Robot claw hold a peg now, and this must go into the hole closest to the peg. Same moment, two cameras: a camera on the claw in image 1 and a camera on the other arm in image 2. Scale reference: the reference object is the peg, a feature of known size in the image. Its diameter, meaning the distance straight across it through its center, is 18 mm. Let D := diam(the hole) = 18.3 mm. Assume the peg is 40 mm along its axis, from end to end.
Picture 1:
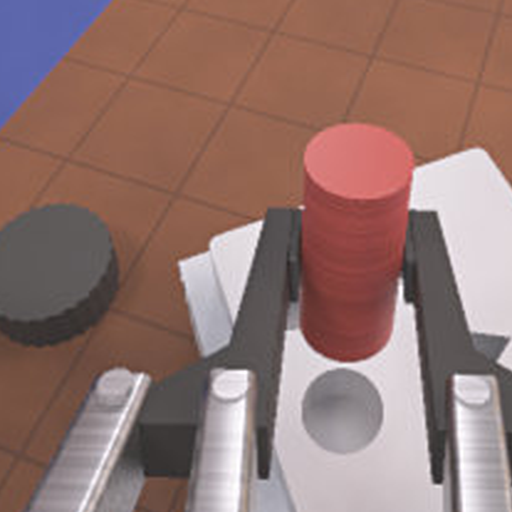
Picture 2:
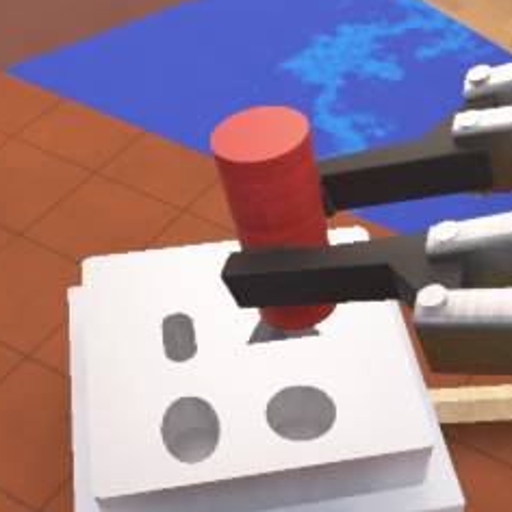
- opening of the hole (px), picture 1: (342, 409)
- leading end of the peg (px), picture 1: (346, 319)
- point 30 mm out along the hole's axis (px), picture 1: (345, 344)
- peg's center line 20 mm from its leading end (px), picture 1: (352, 245)
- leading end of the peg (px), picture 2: (298, 301)
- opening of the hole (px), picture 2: (300, 412)
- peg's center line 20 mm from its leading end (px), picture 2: (280, 225)
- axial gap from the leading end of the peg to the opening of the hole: 40 mm
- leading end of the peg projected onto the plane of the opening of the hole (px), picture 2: (300, 412)
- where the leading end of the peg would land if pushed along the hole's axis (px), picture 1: (342, 409)
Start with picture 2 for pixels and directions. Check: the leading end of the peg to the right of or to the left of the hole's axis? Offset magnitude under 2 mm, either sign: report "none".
none
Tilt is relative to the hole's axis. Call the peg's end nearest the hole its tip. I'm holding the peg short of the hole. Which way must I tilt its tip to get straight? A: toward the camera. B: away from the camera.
B
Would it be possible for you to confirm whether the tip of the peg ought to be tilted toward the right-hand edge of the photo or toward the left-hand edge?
It ought to be tilted toward the left-hand edge.
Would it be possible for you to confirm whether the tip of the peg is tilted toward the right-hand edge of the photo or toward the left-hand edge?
It is tilted toward the right-hand edge.
